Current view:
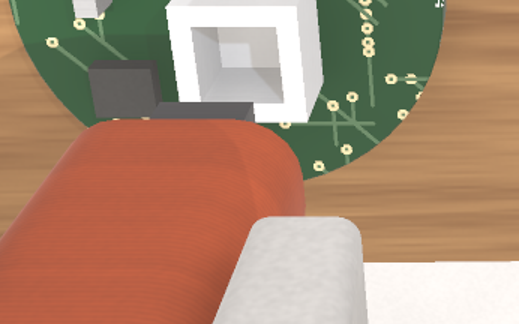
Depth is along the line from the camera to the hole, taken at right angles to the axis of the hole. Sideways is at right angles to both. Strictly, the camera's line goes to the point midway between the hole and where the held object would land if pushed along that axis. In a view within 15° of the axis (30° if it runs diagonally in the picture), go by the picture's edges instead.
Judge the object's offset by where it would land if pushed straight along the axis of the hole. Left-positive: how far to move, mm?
1.6 mm

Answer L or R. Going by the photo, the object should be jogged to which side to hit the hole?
L

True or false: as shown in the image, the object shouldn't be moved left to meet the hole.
False
